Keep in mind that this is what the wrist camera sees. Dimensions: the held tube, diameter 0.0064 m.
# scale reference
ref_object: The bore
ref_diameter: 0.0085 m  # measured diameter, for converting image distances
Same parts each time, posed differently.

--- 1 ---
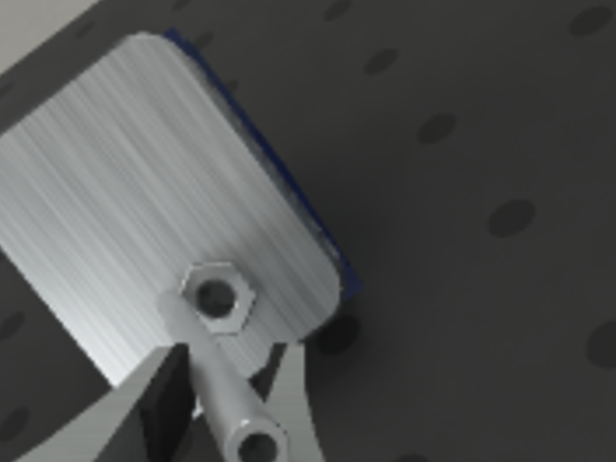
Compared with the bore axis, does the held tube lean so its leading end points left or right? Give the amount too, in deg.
13° left

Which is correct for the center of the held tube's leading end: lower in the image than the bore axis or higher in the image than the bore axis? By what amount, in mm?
0.2 mm lower

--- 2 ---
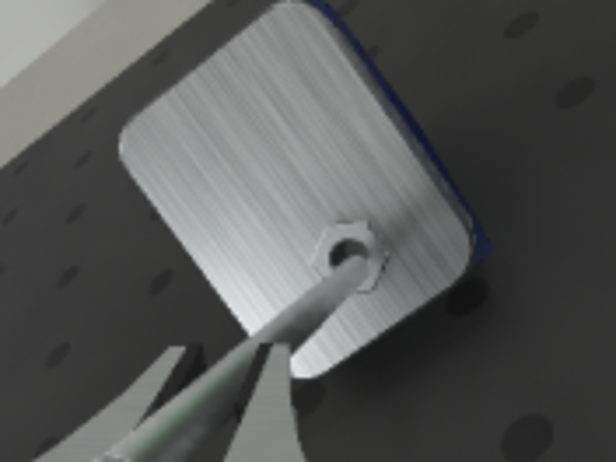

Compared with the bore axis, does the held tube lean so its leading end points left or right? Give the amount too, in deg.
3° right

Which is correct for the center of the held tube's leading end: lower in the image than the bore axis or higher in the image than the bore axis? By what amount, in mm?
1.1 mm lower
